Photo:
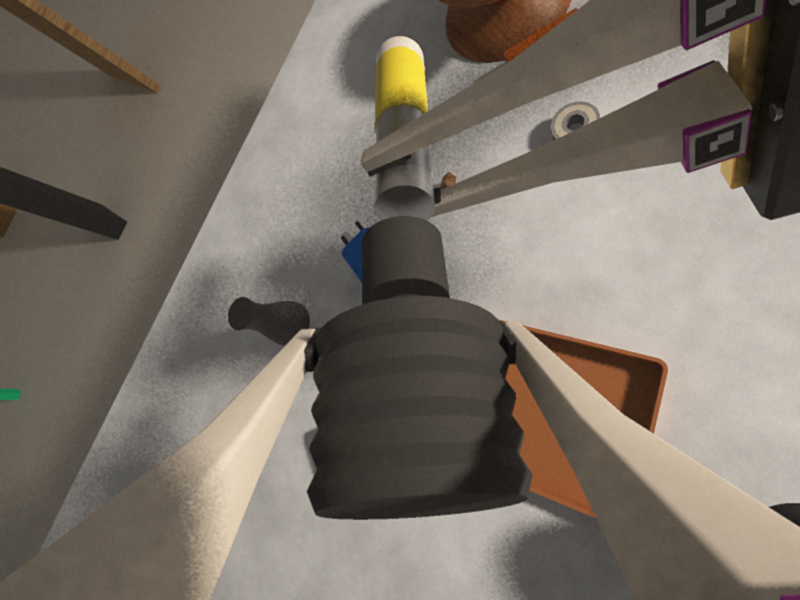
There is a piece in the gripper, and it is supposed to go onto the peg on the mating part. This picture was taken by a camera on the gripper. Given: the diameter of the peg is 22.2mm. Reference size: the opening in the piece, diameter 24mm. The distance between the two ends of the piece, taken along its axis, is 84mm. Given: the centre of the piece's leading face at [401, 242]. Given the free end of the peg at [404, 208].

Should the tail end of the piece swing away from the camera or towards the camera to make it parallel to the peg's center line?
towards
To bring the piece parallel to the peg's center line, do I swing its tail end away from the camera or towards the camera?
towards
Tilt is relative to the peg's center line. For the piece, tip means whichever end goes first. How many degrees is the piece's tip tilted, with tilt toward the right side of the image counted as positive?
-2°
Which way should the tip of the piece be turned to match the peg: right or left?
Right
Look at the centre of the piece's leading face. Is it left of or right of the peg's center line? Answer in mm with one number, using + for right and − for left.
-1.3
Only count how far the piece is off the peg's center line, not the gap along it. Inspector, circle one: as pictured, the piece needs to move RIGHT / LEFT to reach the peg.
Right
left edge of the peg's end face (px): [374, 209]
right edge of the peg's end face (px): [434, 207]
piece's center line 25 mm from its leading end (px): [406, 304]
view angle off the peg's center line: 44°
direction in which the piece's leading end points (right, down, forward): [-0.06, -0.85, 0.53]
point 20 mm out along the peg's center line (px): [405, 250]
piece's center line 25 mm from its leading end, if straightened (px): [403, 302]
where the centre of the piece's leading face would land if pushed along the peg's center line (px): [401, 211]
